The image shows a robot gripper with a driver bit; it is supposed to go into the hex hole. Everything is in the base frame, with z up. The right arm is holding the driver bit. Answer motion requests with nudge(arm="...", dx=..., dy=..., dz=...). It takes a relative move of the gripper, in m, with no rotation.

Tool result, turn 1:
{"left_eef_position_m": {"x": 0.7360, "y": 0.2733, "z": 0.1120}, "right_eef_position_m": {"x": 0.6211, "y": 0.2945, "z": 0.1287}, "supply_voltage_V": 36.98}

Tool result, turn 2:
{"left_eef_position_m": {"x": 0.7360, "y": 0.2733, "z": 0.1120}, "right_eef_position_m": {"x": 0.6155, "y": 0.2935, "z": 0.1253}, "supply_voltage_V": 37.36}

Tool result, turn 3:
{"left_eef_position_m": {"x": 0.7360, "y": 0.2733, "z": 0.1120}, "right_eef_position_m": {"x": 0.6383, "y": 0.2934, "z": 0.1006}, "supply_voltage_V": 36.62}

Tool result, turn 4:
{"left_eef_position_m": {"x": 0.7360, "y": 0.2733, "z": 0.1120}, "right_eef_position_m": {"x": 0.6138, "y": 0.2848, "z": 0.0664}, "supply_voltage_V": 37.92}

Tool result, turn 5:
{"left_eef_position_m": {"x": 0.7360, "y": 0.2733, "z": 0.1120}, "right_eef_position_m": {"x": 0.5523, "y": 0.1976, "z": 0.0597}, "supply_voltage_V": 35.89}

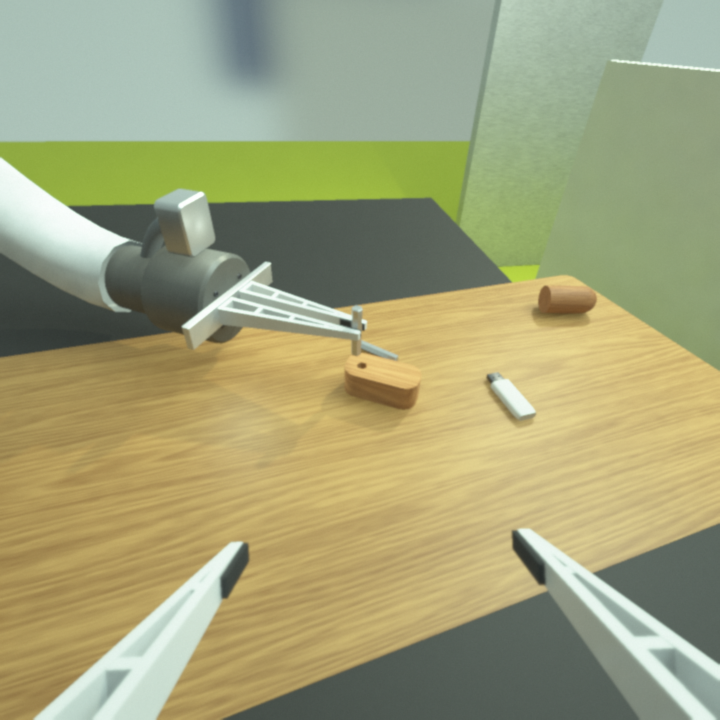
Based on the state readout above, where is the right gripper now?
{"x": 0.5523, "y": 0.1976, "z": 0.0597}
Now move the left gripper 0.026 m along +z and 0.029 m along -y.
nudge(arm="left", dx=0.0000, dy=-0.0290, dz=0.0260)
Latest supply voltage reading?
35.89 V
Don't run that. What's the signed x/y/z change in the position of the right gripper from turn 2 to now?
{"x": -0.0632, "y": -0.0959, "z": -0.0656}
